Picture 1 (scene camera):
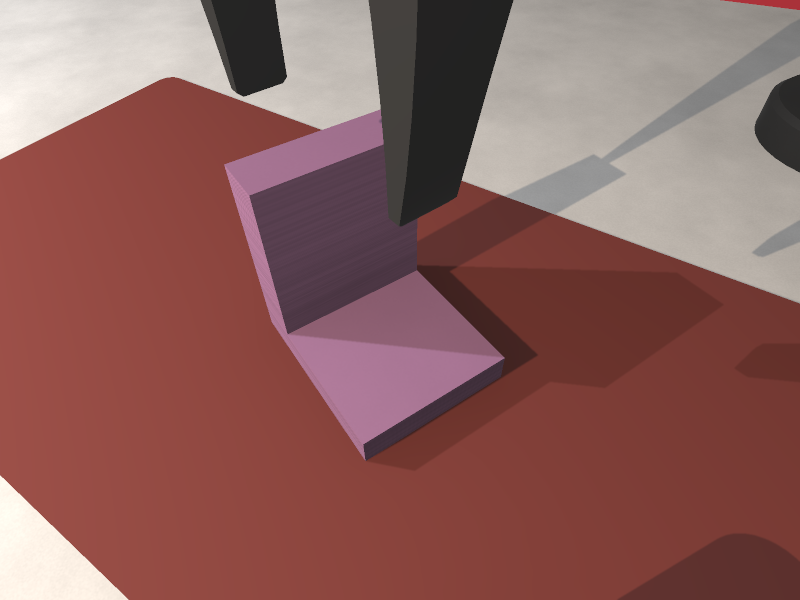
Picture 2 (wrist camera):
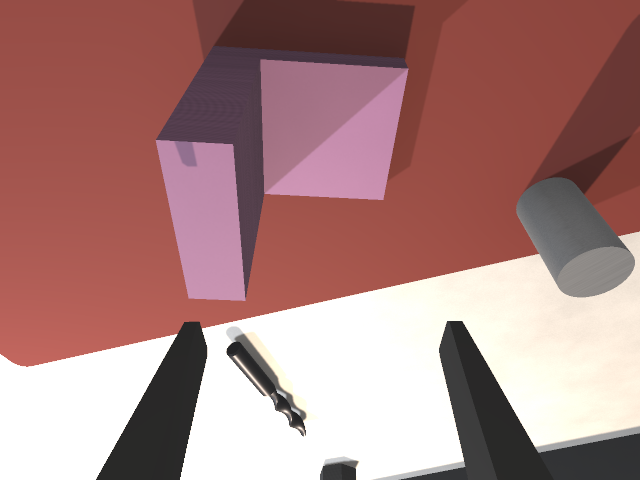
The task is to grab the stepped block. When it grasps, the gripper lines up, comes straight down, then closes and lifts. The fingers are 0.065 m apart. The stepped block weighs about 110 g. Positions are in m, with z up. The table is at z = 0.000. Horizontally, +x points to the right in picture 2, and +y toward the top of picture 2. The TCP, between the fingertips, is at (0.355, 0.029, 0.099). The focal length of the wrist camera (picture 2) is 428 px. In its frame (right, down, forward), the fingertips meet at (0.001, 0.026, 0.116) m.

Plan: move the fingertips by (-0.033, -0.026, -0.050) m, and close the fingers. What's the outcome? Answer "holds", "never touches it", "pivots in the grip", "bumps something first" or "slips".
never touches it
